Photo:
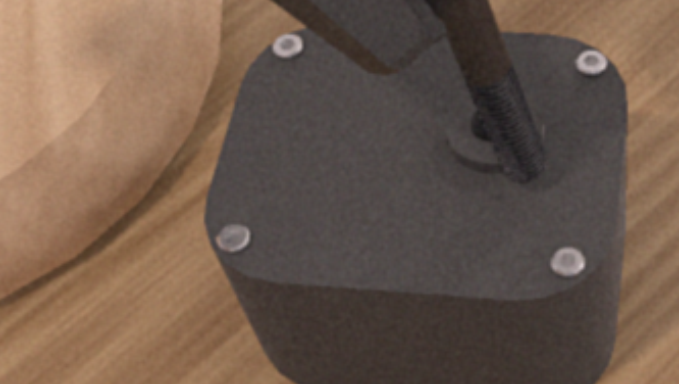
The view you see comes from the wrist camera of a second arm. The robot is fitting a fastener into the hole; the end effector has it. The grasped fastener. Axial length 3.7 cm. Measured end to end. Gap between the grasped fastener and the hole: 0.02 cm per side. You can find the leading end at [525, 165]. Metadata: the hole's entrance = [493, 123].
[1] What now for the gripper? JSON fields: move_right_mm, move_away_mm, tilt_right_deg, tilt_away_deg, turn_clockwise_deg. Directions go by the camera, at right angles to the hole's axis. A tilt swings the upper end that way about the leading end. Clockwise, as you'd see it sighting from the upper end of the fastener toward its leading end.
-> {"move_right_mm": -3.4, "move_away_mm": 8.2, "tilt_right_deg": 10, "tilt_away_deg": -1, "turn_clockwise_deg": 0}
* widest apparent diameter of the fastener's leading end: 45 px
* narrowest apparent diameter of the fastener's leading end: 36 px
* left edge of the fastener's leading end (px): [503, 170]
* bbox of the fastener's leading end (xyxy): [503, 146, 547, 184]
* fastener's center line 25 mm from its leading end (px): [474, 35]
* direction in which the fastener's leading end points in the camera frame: [0.23, 0.51, 0.83]
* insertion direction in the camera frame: [0.05, 0.53, 0.85]
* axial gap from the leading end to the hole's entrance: 1.1 mm
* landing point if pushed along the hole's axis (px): [526, 170]
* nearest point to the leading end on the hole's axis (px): [493, 117]
